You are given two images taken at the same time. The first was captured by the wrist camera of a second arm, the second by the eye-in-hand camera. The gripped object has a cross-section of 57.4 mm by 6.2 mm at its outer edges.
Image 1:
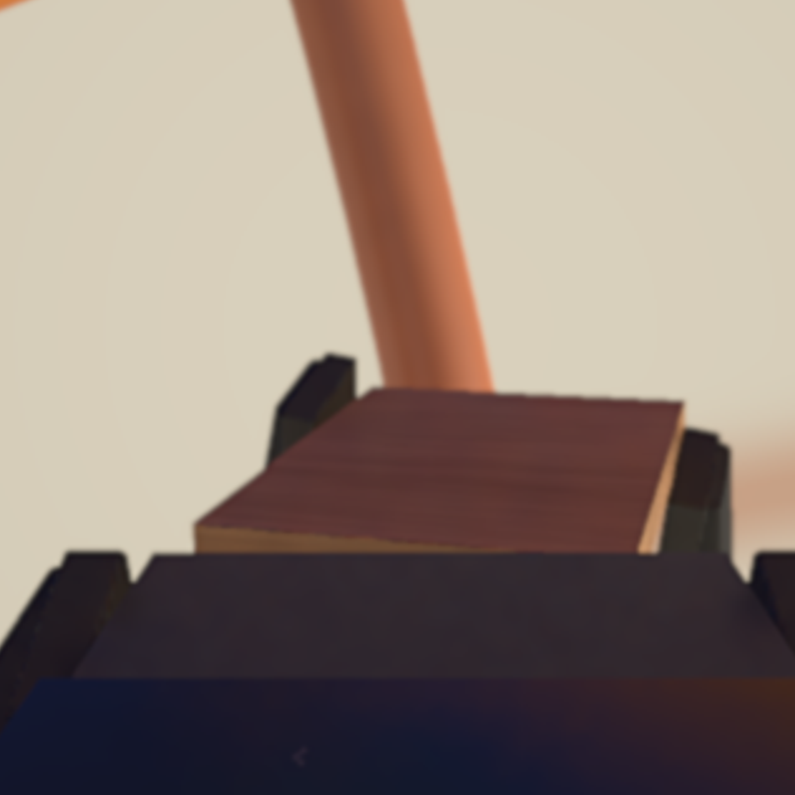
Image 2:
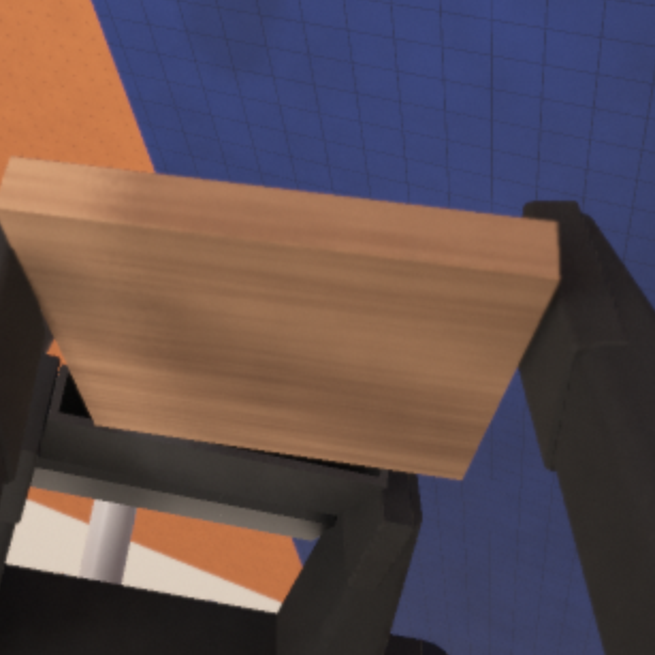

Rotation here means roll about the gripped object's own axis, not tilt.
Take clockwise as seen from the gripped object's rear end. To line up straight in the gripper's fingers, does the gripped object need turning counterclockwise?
Yes
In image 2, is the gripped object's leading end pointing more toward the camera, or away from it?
Away
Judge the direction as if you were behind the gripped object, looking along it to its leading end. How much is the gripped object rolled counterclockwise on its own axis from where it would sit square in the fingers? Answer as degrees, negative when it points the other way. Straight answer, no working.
-9
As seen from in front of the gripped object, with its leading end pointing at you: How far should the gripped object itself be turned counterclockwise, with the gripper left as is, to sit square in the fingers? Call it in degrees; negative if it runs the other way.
-9
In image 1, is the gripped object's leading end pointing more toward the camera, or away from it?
Toward
